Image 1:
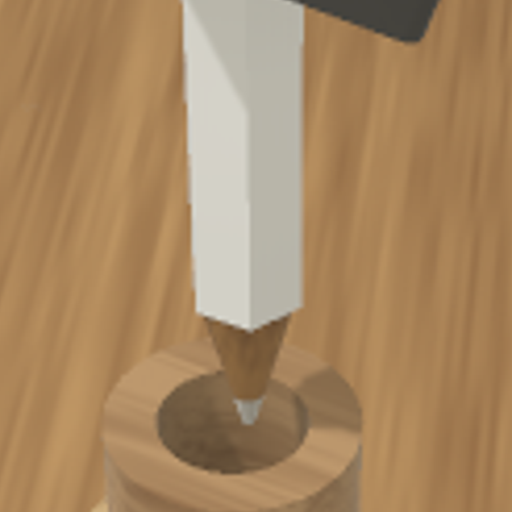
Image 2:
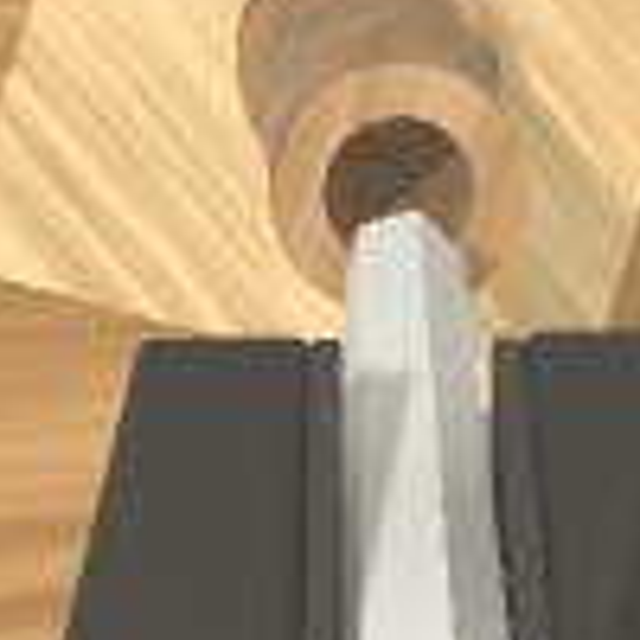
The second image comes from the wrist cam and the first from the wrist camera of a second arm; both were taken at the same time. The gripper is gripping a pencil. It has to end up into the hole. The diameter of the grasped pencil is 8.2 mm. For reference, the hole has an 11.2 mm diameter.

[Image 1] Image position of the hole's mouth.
(232, 421)

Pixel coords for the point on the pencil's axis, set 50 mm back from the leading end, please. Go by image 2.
(416, 507)

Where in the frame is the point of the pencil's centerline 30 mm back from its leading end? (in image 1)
(243, 84)

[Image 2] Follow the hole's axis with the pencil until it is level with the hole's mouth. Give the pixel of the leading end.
(399, 206)

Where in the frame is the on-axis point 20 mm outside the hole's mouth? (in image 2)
(423, 283)

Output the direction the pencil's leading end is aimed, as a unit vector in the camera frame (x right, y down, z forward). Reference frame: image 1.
[-0.02, 0.61, 0.79]

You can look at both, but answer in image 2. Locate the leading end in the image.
(399, 207)

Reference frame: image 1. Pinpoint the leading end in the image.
(249, 421)

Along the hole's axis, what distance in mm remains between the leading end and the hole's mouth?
0.2 mm

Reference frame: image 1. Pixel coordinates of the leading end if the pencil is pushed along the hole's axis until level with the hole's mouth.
(249, 423)

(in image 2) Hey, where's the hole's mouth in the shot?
(399, 190)

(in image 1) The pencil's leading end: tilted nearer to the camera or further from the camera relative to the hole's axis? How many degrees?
further, 3 degrees

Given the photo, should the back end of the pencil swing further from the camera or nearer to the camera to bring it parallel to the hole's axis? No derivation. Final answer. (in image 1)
further
